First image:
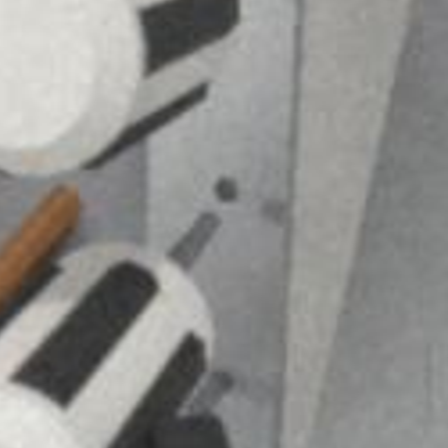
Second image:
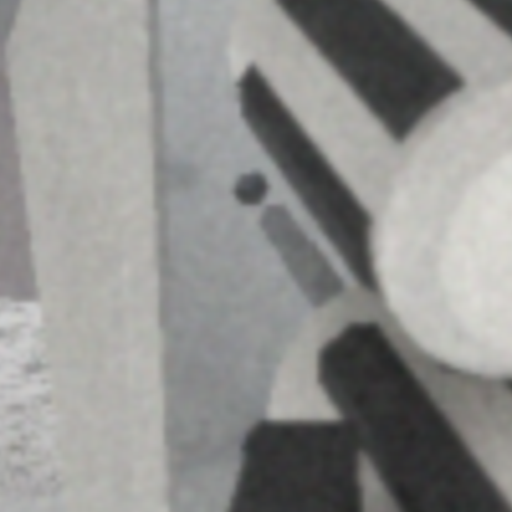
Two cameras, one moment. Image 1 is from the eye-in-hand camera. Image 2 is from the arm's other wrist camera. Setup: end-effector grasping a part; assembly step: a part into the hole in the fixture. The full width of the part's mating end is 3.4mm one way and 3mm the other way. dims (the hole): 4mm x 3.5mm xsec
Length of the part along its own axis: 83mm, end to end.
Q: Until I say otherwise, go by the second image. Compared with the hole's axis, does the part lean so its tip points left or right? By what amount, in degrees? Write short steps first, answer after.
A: Tip at [274, 218]
50 mm back along its center line: [438, 449]
If it were straight, that would be at [450, 485]
The difference has a component of 11.4 px left
At about 13.2 px/mm, that's 11.4 / 13.2 = 0.9 mm
Its tail end leans asin(0.9 / 50) = 1° that way, so its tip points right
=> Right, 1°
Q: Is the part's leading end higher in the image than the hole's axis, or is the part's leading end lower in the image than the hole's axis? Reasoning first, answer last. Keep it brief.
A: Tip at [274, 218], hole at [251, 188]
Gap along the axis ≈ 11.4 mm
Pushed straight in, it lands at [244, 173]
Its miss has a component of 16.1 px up in the image
Scale that way ≈ 9.29 px/mm
Offset = 16.1 / 9.29 = 1.7 mm
=> Higher
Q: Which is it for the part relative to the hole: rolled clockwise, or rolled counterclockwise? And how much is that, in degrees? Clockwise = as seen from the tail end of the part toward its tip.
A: Unclear from this view: probably between 32° clockwise and 4° counterclockwise. I'd look again from closer, or from another side.
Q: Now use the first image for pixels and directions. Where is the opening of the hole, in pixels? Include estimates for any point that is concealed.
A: [226, 190]
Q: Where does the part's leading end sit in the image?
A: [209, 222]
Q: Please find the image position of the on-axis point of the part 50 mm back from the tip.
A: [95, 364]
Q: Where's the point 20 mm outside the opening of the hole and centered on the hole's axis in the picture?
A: [188, 224]
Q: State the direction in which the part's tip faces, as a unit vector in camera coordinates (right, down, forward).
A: [0.32, -0.41, 0.85]
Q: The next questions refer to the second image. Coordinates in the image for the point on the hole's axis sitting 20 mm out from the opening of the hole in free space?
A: [305, 271]
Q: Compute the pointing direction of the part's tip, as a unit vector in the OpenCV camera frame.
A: [-0.36, -0.18, 0.92]
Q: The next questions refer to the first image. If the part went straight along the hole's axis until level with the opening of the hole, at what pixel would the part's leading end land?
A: [230, 202]
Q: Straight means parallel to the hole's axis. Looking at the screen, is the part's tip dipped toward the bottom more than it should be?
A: No
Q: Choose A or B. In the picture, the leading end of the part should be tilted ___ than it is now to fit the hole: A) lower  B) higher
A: A
